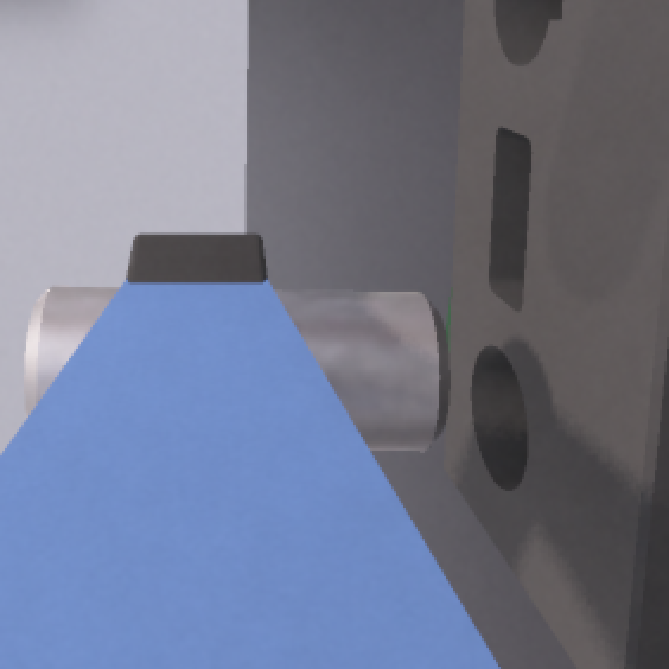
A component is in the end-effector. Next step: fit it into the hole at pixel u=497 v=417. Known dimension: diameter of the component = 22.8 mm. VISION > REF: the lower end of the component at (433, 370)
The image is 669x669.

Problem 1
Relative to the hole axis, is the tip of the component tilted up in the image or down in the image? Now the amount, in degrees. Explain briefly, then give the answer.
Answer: Tip at (433, 370)
50 mm back along its center line: (91, 365)
If it were straight, that would be at (89, 390)
The difference has a component of 25.6 px up in the image
At about 7.09 px/mm, that's 25.6 / 7.09 = 3.6 mm
Its rear end leans asin(3.6 / 50) = 4° that way, so its tip points down in the image
Answer: Down, 4°
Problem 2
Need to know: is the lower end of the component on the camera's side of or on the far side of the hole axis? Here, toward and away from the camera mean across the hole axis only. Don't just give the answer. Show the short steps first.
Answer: Tip at (433, 370), hole at (497, 417)
Gap along the axis ≈ 15.6 mm
Pushed straight in, it lands at (535, 365)
Its miss has a component of 44.5 px towards the camera
Scale that way ≈ 2.56 px/mm
Offset = 44.5 / 2.56 = 17.4 mm
Answer: Camera's side
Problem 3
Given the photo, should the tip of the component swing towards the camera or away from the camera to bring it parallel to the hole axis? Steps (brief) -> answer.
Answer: If it were straight, the component would be seen about 72° from end-on
It's seen about 76° from end-on
Its rear end leans 76 - 72 = 4° away from the camera, so its tip points towards the camera
Answer: Away
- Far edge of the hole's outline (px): (472, 416)
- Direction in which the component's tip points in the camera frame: [1.00, 0.02, 0.01]
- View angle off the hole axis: 69°
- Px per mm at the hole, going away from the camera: 2.3
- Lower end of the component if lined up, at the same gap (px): (405, 422)
